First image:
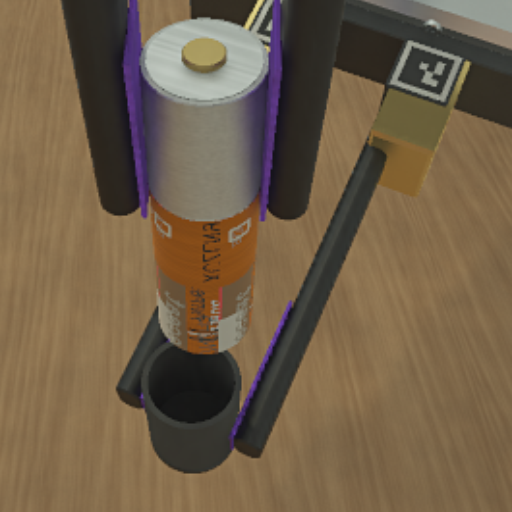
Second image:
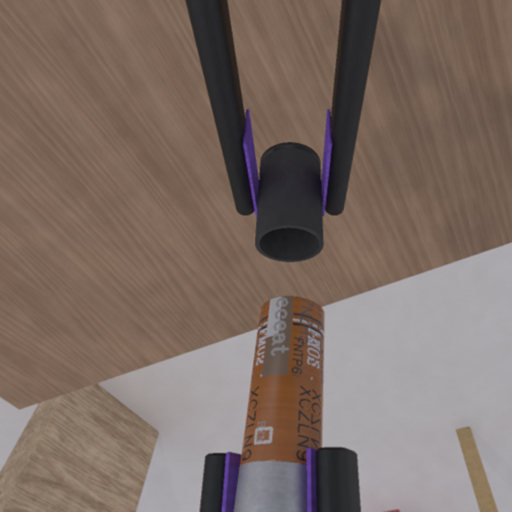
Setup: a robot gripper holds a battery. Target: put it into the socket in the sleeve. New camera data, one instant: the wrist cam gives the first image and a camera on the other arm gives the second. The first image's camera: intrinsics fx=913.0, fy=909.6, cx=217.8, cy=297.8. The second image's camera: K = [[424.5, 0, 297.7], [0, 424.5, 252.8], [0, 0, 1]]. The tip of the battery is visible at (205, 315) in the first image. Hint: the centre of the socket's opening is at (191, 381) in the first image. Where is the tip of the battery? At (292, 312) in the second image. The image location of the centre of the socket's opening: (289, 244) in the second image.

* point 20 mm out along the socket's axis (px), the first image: (189, 345)
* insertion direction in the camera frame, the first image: [-0.01, 0.45, 0.89]
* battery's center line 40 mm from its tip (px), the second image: (280, 468)
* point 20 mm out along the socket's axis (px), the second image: (288, 301)
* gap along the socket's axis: 25.7 mm
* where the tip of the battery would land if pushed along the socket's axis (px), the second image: (293, 236)
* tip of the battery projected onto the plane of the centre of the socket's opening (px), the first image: (205, 365)
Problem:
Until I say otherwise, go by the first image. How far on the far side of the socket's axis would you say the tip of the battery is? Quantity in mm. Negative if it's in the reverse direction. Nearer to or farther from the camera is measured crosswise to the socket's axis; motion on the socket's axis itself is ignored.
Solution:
3.8
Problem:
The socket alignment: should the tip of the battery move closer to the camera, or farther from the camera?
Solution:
closer
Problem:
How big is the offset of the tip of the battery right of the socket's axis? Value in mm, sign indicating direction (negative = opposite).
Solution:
3.2
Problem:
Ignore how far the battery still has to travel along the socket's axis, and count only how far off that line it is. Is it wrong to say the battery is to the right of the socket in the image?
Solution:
No
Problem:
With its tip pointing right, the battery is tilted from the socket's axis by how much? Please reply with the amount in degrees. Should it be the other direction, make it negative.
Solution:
0
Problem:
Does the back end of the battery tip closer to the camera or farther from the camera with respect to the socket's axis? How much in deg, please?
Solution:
farther, 8°
